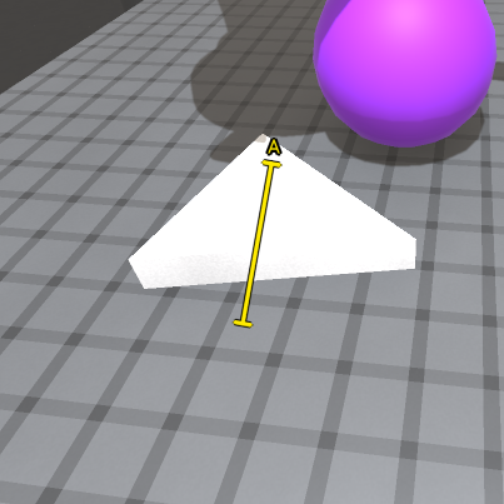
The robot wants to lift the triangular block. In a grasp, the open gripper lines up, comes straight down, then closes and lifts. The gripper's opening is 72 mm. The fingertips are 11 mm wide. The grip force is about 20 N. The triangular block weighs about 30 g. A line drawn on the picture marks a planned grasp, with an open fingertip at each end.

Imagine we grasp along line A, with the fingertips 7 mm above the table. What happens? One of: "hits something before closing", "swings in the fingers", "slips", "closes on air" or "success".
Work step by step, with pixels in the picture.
Open fingertips: (271, 163) and (242, 323)
Way in: a finger hits the triangular block at (256, 150).
Answer: hits something before closing
